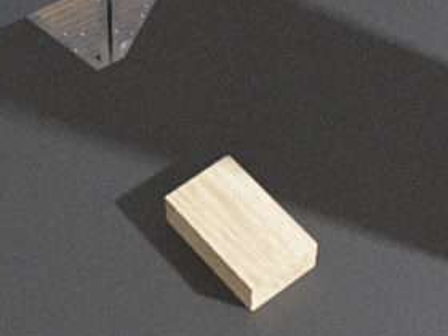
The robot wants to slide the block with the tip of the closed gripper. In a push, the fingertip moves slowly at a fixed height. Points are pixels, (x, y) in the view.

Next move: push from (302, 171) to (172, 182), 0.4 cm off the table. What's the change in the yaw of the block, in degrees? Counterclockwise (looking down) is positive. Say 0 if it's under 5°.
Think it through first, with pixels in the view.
In the view, it goes mostly left.
The center of mass is at (239, 231). Projected to the push's height, it's at (239, 237).
The push's line passes above the center of mass.
Pushing left, above the center of mass, turns it counterclockwise.
Answer: 40
